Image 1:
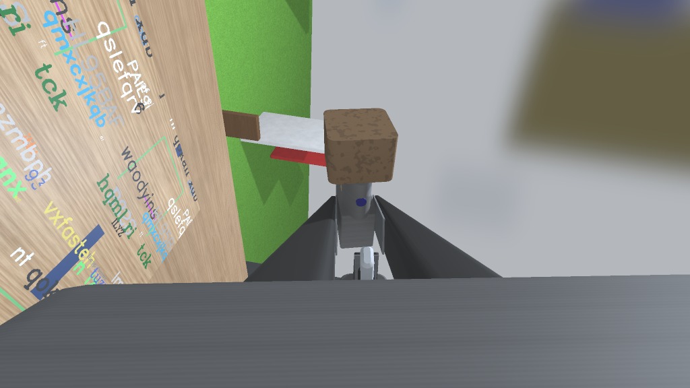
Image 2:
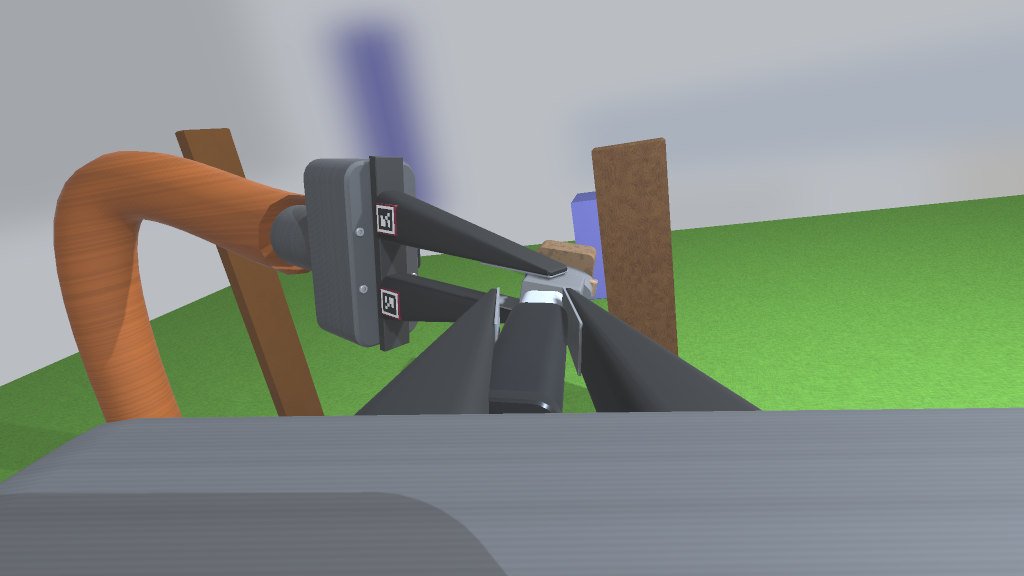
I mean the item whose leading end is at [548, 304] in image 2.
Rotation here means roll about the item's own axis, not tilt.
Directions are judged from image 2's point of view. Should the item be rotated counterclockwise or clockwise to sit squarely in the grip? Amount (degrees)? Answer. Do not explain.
6 degrees counterclockwise
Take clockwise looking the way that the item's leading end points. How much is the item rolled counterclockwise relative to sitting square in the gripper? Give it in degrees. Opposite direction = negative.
6
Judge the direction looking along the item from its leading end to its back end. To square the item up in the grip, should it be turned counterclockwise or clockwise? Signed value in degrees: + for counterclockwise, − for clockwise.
6
